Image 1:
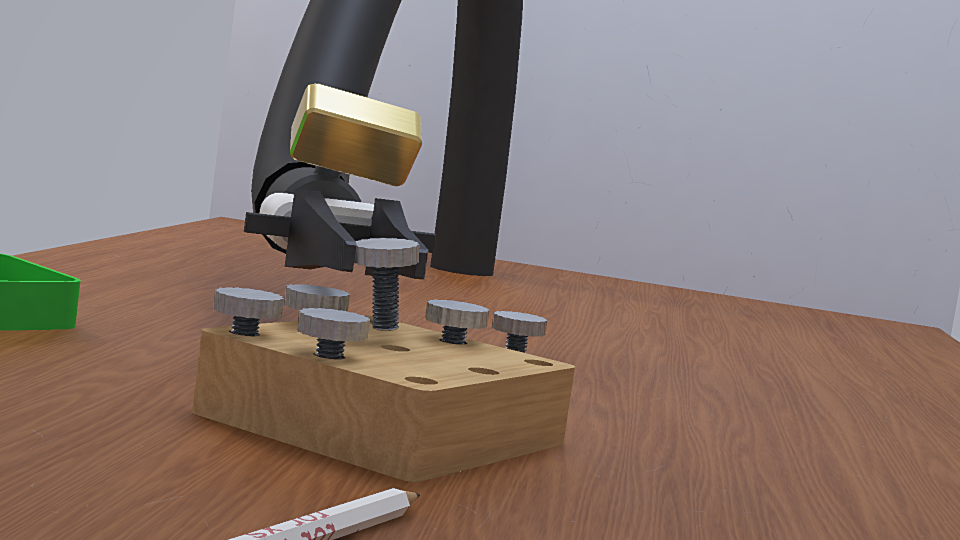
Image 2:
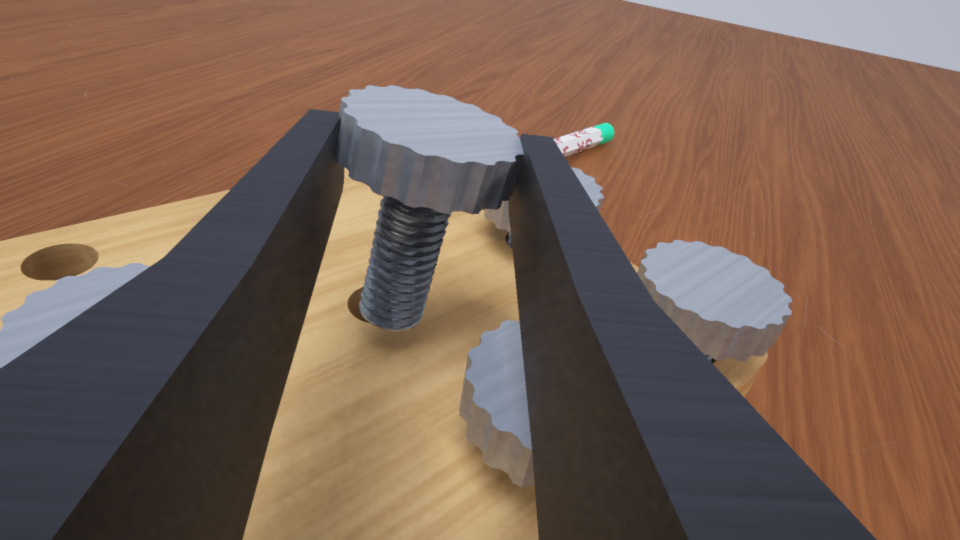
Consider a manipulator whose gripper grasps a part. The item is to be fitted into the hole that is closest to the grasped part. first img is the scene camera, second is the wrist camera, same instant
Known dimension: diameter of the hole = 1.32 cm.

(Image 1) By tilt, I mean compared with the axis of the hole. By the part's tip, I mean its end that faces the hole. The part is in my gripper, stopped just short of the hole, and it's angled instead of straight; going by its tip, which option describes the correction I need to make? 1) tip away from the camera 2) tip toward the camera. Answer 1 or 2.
2

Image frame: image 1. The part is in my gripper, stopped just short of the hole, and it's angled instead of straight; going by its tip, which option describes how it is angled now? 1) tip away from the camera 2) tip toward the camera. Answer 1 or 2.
1

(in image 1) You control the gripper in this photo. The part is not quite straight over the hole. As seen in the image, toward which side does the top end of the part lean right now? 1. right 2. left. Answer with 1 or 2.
2

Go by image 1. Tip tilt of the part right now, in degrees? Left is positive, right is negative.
-7°

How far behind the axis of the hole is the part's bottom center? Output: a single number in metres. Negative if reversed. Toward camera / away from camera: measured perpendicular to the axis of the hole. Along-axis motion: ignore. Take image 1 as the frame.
0.0094

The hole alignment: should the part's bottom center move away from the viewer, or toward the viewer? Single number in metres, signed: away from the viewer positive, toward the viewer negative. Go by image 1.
-0.0094

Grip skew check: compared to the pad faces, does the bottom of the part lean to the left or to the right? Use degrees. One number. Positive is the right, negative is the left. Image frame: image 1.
8

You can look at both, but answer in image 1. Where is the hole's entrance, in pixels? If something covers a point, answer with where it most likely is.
(395, 348)

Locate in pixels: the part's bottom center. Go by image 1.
(385, 328)

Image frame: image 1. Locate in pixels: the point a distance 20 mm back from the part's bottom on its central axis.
(385, 283)

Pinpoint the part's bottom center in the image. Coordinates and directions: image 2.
(390, 312)

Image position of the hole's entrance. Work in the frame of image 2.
(380, 303)

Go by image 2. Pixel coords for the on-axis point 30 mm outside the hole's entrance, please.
(386, 171)

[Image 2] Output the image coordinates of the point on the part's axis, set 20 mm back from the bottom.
(413, 219)

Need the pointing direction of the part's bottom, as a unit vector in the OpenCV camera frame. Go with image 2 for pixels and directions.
[-0.27, 0.81, 0.52]

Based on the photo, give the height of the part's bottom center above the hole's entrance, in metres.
0.0066

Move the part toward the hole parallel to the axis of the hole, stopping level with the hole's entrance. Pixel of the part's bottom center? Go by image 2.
(388, 338)

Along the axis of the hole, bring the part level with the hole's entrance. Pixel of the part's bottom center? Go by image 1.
(383, 342)

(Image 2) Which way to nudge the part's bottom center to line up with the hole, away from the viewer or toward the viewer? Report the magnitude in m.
0.0106 m away

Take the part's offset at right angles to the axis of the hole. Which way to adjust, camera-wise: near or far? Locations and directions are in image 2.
Far.
